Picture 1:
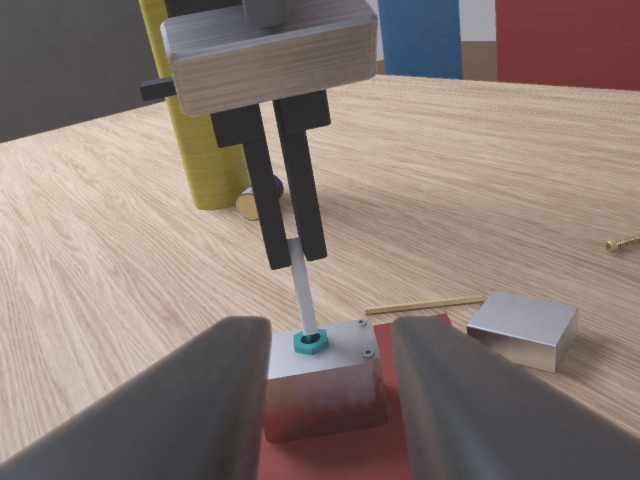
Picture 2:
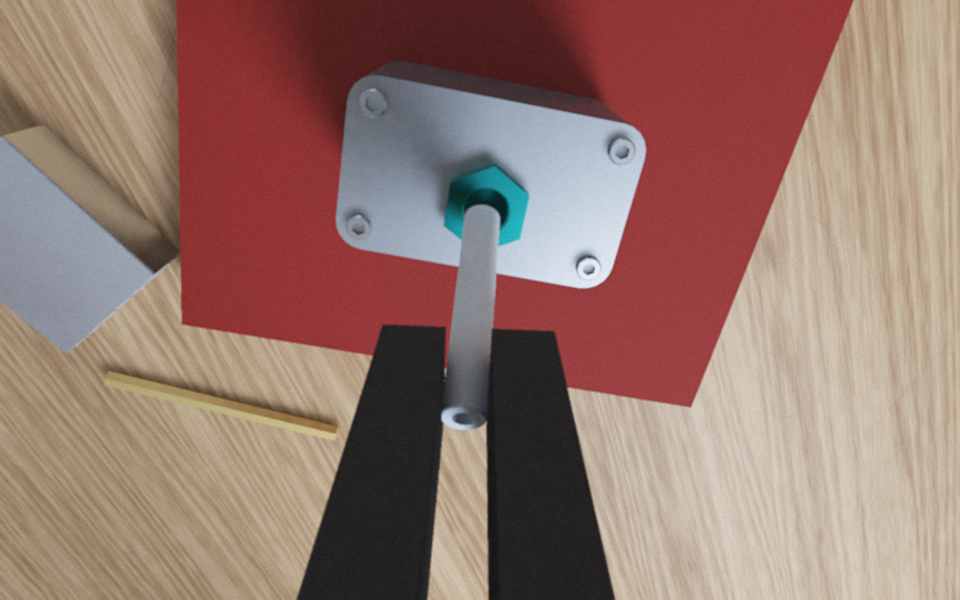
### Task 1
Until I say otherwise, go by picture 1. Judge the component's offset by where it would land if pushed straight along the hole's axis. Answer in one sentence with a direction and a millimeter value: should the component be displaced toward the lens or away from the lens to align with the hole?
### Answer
It should be displaced 1.2 mm toward the lens.

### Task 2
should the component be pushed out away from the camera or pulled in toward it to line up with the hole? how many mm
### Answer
pulled in toward the camera, 1.2 mm

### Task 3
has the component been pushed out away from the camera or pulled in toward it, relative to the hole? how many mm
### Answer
pushed out away from the camera, 1.2 mm

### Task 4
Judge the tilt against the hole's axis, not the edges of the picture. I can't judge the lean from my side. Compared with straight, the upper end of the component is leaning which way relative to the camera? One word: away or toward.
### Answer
away

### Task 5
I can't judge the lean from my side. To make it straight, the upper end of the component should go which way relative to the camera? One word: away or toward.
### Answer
toward

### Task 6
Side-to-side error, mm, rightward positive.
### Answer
0.7 mm

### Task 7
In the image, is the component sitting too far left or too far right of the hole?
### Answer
Right
